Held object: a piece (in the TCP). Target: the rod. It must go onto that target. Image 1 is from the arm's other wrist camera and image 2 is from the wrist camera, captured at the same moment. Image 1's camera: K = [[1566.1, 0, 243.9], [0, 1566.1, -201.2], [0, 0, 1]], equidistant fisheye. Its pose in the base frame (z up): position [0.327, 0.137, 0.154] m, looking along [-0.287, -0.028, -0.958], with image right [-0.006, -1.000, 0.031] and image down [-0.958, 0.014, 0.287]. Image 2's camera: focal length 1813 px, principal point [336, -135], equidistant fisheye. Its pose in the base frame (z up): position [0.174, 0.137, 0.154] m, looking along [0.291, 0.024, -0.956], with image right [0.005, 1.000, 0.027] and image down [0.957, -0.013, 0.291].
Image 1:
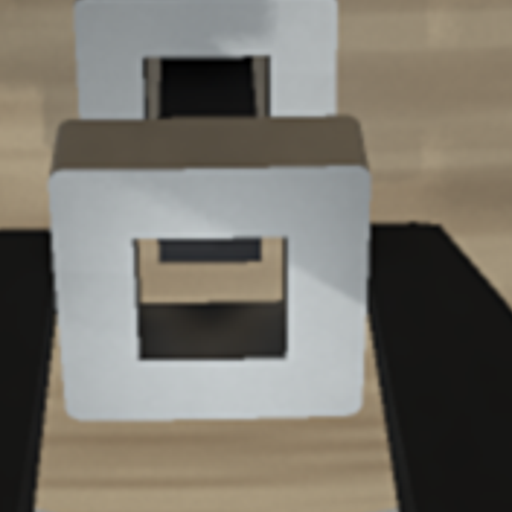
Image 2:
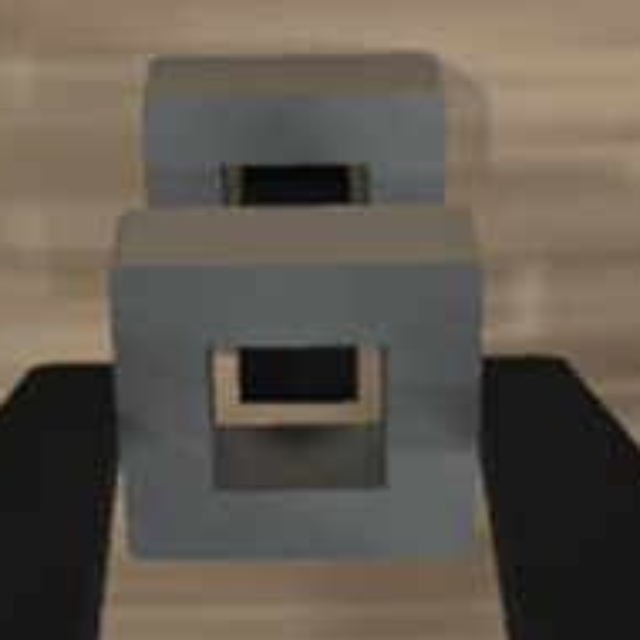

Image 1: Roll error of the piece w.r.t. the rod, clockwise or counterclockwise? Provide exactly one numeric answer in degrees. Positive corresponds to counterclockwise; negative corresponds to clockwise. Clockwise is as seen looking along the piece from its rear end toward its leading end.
0.0
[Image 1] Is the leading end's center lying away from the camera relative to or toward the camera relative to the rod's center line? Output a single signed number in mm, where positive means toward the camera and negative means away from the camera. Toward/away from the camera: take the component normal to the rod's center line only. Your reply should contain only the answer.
-1
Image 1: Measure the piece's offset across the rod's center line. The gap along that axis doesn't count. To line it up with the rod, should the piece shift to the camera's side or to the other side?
the camera's side
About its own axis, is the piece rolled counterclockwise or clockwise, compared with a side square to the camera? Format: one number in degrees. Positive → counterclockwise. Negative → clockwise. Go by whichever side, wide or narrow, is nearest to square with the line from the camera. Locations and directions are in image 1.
0.0
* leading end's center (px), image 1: [210, 243]
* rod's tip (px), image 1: [209, 219]
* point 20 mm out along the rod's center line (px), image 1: [212, 351]
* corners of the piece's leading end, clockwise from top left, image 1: [55, 117], [360, 113], [352, 355], [72, 359]
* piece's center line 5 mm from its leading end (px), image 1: [211, 274]
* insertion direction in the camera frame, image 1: [-0.03, -0.29, 0.96]
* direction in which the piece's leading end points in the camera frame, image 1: [-0.03, -0.29, 0.96]
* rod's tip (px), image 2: [298, 354]
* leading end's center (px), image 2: [297, 354]
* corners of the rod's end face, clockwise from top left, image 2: [235, 303], [358, 301], [358, 403], [238, 404]
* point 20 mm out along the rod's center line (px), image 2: [300, 507]
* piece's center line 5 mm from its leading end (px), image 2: [298, 390]
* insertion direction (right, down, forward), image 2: [-0.03, -0.29, 0.96]
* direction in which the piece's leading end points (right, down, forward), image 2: [-0.03, -0.29, 0.96]
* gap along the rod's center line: 2 mm
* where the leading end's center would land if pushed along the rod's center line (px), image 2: [297, 340]
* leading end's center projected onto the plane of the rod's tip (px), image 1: [210, 231]
